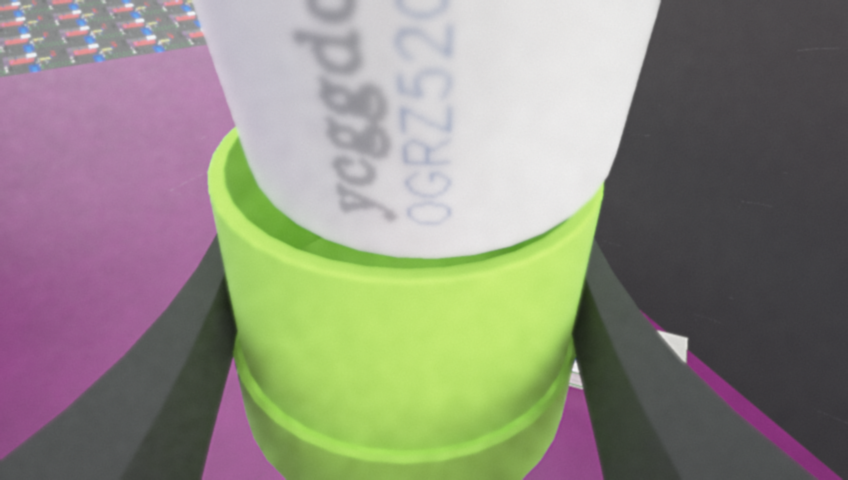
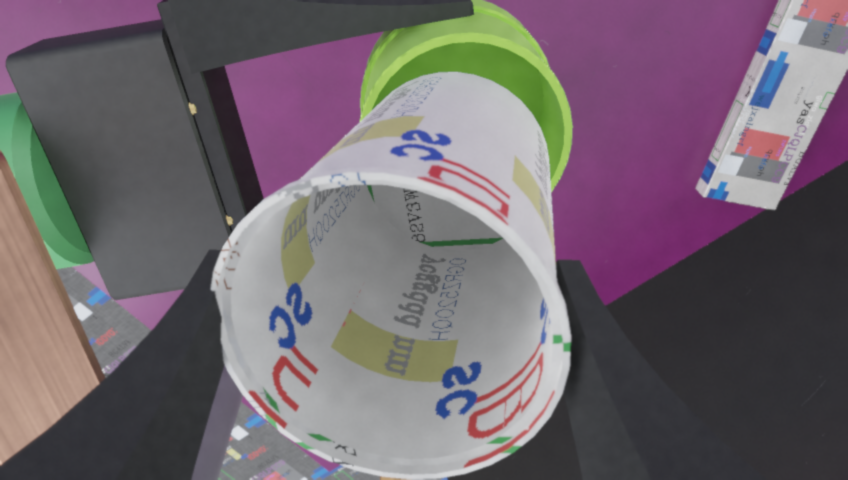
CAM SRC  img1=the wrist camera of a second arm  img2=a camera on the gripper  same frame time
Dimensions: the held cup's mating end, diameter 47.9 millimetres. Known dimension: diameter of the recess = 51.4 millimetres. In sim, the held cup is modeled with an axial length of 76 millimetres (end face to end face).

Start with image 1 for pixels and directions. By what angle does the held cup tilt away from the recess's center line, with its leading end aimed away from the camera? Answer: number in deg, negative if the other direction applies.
11

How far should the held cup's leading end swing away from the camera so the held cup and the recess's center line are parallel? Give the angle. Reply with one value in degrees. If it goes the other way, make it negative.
-11

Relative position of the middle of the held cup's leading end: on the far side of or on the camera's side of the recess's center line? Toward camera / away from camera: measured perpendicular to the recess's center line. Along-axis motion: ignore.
camera's side

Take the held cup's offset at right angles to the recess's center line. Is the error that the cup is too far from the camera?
No

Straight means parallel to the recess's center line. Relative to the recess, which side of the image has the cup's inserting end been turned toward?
Right

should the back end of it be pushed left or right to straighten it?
right
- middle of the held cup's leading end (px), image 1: (430,117)
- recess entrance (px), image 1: (407,154)
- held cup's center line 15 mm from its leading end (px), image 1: (427,12)
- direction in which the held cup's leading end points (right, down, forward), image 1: [0.03, 0.66, 0.75]
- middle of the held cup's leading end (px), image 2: (452,167)
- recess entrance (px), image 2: (465,142)
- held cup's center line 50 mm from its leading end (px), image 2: (414,263)
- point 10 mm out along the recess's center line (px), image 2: (468,157)
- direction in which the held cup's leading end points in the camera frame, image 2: [0.18, -0.45, 0.88]
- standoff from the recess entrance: 8.1 mm
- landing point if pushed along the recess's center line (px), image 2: (450,155)
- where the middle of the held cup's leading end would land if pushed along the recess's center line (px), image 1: (428,170)

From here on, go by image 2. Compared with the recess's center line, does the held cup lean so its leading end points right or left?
right

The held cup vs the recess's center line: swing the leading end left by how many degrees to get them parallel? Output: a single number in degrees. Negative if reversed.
11
